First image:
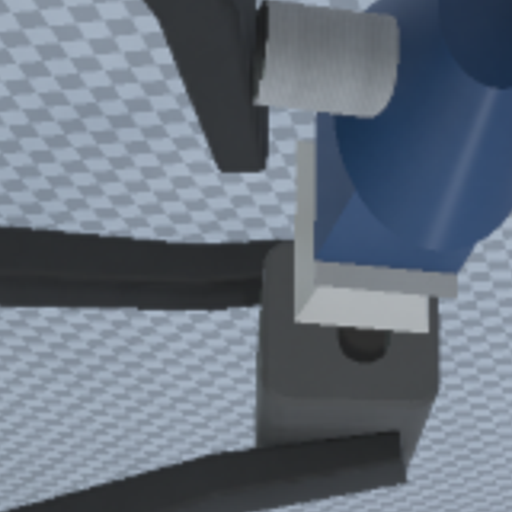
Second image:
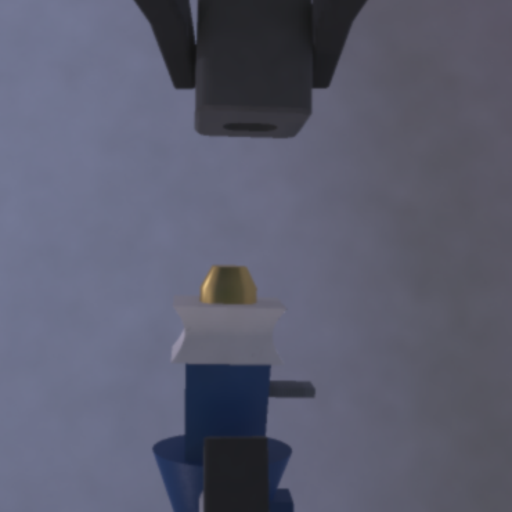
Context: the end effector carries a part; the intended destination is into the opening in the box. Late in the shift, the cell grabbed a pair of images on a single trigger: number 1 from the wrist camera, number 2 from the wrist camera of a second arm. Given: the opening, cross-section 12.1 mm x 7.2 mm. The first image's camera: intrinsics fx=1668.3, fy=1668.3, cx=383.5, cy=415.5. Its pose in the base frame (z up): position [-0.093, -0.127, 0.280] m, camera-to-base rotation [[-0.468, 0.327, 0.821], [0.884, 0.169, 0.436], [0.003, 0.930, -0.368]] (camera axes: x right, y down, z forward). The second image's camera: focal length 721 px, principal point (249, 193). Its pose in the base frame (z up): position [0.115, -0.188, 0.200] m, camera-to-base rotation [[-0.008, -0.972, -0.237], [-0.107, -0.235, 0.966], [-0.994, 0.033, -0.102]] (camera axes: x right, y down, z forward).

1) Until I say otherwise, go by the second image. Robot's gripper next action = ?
Tilt the part's tail end 9° nearer to the camera, pivoting on its tip. Shift the part 4.0 mm to the right and 5.0 mm further from the camera. Then guide it straight in.
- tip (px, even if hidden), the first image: (347, 260)
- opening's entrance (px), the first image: (364, 321)
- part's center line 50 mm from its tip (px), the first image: (472, 51)
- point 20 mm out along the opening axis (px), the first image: (378, 263)
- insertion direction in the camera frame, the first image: [-0.10, 0.31, 0.95]
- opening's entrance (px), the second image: (249, 127)
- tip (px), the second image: (229, 266)
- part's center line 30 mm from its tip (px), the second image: (224, 411)
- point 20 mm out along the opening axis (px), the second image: (248, 217)
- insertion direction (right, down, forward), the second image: [0.01, -0.99, 0.15]
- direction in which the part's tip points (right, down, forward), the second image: [0.04, -1.00, 0.00]
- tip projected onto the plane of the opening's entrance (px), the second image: (231, 121)
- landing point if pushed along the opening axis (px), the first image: (330, 350)
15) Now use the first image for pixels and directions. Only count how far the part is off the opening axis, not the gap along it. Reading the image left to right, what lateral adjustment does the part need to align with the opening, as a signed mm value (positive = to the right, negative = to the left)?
+3.7 mm
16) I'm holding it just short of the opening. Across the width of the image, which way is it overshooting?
To the left.
